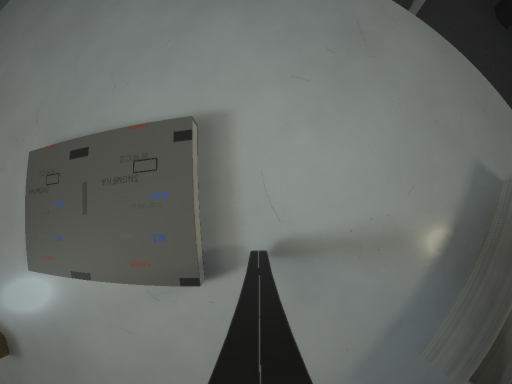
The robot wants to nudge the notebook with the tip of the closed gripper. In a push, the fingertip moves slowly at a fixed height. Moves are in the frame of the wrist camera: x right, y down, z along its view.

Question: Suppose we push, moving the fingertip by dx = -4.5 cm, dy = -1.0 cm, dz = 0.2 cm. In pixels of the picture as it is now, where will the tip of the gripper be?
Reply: [170, 233]

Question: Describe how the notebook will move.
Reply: It slides along with almost no turn.

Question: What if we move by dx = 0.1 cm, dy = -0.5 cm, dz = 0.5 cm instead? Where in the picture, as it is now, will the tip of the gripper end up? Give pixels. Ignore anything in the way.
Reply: [260, 243]

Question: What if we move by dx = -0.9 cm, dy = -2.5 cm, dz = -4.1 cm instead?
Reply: [231, 212]
